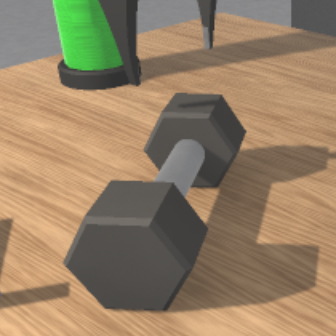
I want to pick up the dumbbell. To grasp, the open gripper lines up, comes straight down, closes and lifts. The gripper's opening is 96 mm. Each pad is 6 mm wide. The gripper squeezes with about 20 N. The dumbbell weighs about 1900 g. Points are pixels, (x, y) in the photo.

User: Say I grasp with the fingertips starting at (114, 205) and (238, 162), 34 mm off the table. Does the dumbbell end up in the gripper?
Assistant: No.
